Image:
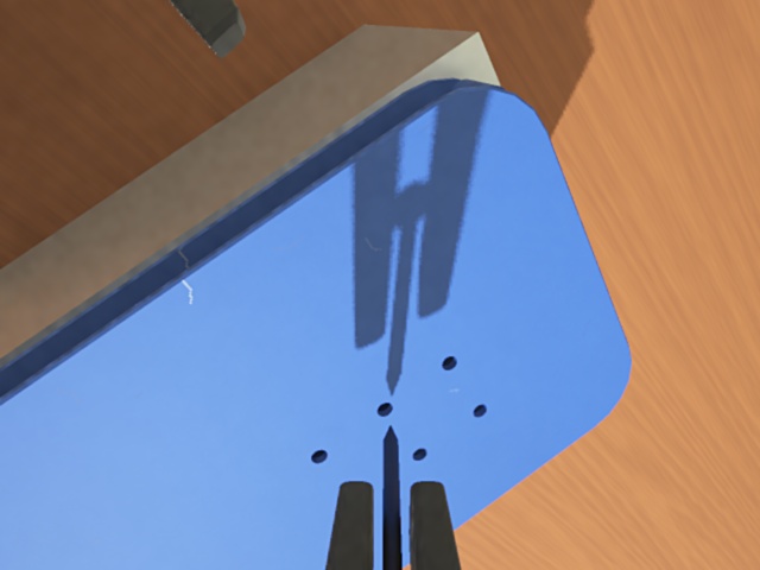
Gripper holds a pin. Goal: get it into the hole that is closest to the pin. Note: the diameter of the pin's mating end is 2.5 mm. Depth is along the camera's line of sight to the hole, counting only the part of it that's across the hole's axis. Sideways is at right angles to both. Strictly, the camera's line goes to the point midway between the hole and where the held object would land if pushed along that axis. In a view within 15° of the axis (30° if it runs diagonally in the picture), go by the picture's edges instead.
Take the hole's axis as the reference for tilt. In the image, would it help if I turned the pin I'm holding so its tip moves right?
No
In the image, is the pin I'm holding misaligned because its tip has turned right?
Yes
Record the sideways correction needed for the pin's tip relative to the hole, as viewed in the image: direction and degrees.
Left, 18°
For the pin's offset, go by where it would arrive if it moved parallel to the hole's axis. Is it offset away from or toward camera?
Away
